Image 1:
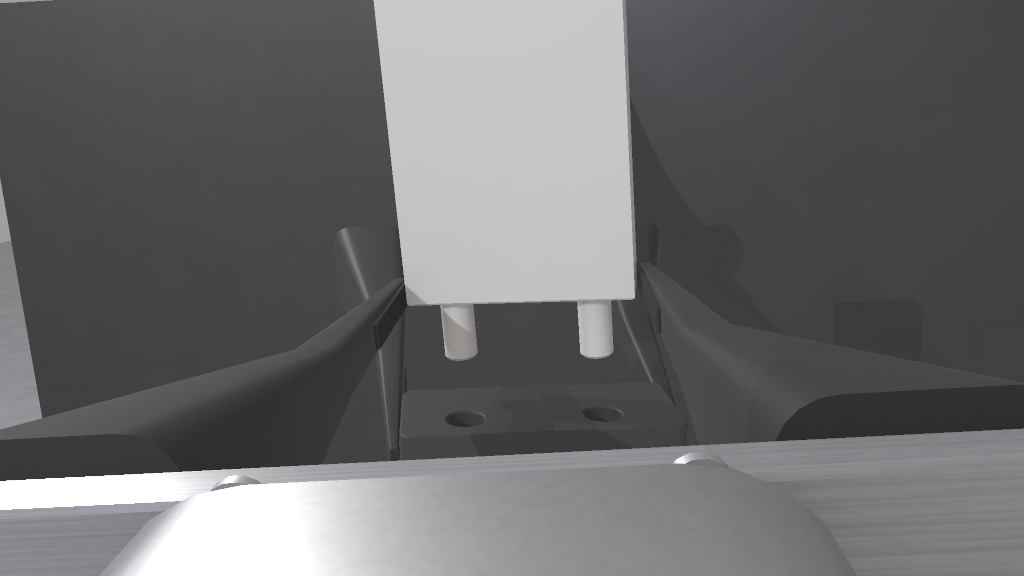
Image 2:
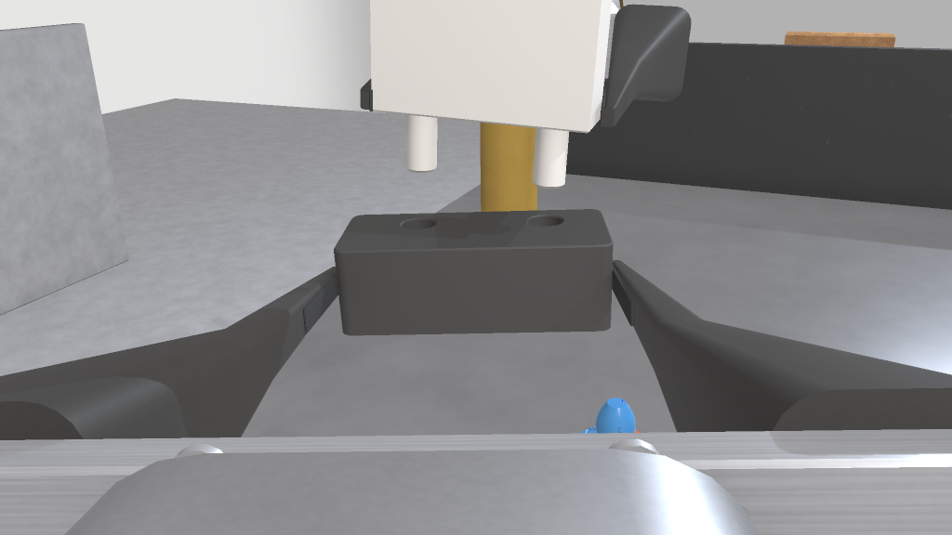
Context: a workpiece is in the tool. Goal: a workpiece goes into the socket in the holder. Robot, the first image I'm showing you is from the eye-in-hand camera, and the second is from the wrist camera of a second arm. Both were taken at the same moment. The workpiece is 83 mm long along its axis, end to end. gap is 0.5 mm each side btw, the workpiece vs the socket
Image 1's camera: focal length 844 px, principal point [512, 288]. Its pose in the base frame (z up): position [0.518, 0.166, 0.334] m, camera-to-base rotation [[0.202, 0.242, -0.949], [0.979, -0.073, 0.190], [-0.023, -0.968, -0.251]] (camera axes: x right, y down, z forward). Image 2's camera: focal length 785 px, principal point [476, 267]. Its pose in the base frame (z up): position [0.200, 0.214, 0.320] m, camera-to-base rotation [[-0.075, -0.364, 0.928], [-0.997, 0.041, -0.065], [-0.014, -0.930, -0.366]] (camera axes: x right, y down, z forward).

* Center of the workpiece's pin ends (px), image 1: [528, 355]
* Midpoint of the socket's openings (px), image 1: [534, 415]
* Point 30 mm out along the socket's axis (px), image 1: [536, 270]
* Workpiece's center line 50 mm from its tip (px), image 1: [509, 104]
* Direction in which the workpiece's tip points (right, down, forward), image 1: [0.08, 0.97, 0.24]
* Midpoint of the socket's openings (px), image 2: [481, 221]
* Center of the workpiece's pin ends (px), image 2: [483, 177]
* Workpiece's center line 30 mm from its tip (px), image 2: [489, 27]
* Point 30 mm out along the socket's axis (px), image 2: [476, 83]
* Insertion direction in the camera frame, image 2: [0.04, 0.93, 0.36]
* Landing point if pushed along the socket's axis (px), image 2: [485, 228]
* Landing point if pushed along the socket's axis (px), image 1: [528, 407]
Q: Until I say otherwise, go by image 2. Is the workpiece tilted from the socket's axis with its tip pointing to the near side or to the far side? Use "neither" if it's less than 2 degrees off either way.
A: neither
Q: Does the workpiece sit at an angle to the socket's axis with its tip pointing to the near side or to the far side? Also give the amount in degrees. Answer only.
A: Far side, 1 degree
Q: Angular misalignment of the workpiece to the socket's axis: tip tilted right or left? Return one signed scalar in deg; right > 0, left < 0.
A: -4
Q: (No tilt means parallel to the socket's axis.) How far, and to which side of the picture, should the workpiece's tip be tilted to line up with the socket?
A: 4° to the right
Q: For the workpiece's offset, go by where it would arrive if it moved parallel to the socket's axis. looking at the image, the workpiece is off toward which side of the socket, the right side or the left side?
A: the right side
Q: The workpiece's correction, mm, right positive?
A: -1 mm
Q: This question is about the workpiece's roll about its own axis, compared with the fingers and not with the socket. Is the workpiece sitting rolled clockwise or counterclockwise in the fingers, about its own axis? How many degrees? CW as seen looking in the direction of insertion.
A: Clockwise, 8 degrees
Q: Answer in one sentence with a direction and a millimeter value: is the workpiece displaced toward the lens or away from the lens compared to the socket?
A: It is displaced 5 mm toward the lens.
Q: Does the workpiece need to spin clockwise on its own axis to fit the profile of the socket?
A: No
